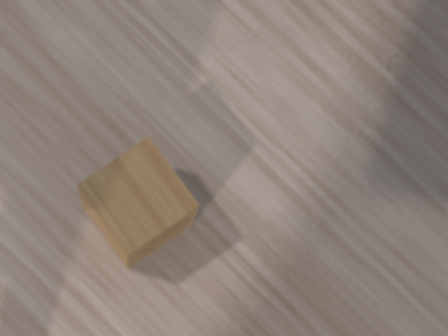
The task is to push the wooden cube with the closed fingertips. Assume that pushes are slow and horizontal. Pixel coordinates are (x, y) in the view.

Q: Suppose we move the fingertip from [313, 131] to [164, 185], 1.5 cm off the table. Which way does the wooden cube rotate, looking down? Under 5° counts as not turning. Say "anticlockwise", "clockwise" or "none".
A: none
